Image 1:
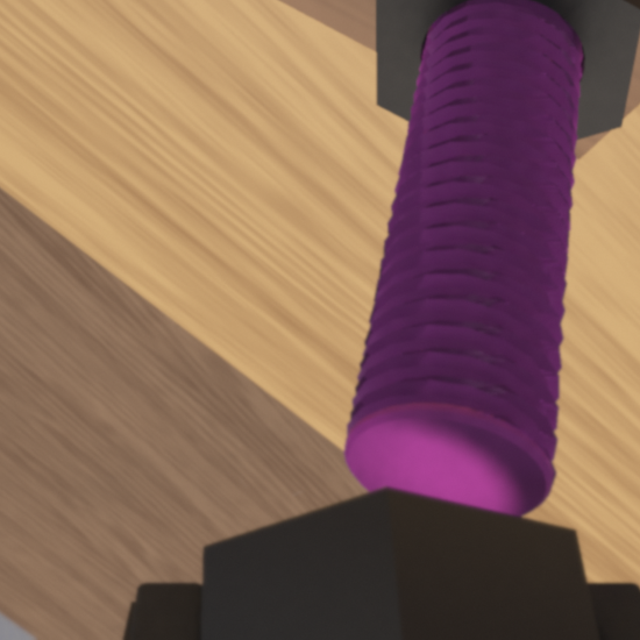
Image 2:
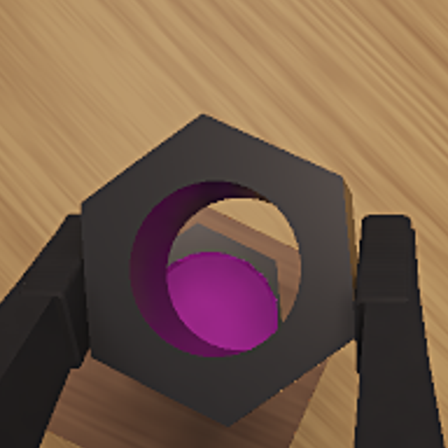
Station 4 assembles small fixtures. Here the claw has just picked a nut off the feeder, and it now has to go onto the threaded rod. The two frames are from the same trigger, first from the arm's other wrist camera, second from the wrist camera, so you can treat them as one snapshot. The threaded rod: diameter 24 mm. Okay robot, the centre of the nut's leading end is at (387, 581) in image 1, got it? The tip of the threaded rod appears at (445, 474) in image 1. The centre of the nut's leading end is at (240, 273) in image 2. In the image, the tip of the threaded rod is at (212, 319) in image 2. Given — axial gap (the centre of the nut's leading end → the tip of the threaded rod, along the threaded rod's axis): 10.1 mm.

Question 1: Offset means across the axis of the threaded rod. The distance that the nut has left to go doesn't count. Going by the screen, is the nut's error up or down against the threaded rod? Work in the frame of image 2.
The error is up on the screen.
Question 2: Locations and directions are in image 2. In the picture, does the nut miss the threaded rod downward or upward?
It misses upward in the picture.
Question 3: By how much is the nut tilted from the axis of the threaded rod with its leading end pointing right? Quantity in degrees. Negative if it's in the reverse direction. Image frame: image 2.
14
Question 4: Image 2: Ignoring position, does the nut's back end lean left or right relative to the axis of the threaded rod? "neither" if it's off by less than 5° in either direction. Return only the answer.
left
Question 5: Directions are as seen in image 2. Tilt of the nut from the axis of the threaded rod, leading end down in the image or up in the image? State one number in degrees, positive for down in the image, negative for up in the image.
1
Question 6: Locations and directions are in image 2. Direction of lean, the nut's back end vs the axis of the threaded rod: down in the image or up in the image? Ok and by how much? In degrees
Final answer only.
up, 1°
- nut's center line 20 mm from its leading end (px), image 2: (213, 268)
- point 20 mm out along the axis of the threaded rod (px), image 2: (215, 323)
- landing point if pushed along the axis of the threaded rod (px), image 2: (236, 275)
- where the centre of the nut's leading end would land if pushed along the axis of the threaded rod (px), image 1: (400, 500)
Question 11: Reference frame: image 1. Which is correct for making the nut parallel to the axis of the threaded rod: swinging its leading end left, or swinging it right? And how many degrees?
right, 14°
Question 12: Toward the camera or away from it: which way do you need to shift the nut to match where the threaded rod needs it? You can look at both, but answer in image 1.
Toward
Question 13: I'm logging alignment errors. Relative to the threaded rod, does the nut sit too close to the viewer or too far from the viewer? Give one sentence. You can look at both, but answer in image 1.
It sits too far from the viewer.
